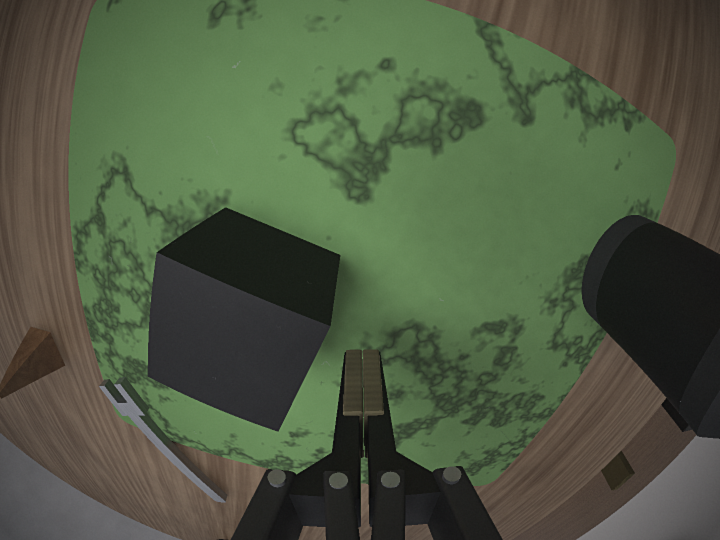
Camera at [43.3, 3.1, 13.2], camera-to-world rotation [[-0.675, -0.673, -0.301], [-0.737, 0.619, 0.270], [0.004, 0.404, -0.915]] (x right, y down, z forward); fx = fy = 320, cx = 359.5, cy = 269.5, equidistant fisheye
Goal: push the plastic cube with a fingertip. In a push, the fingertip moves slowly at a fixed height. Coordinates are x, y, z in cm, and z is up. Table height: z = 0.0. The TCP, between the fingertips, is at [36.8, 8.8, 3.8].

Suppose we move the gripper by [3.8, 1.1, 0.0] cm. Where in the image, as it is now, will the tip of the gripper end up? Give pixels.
[270, 329]

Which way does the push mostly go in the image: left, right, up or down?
left

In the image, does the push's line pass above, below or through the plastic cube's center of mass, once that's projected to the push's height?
Above it

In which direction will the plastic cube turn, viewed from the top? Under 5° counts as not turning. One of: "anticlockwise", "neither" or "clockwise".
anticlockwise
